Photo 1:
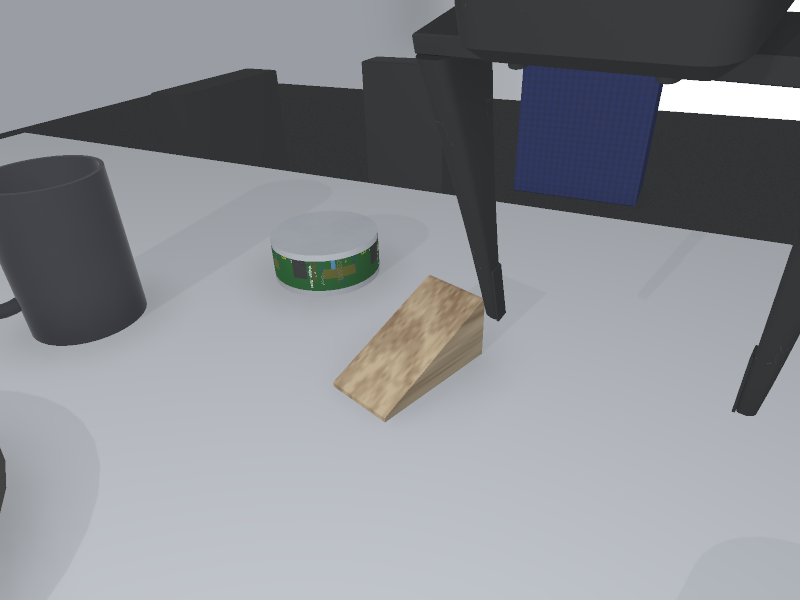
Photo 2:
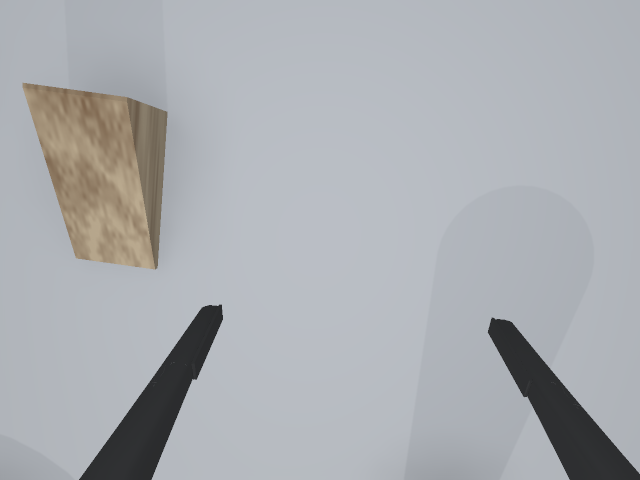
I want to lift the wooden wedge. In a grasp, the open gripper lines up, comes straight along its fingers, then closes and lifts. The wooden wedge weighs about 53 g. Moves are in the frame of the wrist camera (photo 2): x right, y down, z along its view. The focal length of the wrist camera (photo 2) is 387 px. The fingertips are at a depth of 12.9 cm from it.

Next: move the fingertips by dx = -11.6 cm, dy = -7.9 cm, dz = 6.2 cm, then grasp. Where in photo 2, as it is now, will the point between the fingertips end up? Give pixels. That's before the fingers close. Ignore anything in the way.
(109, 133)

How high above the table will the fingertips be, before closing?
1.7 cm

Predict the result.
It's held firmly, and lifts cleanly.

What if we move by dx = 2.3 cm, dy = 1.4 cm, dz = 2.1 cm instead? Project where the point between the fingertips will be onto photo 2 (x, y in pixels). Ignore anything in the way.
(410, 342)

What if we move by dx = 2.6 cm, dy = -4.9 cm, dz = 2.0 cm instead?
(417, 181)

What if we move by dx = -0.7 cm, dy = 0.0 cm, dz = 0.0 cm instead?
(335, 318)

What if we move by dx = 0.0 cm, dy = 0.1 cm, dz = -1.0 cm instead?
(358, 329)
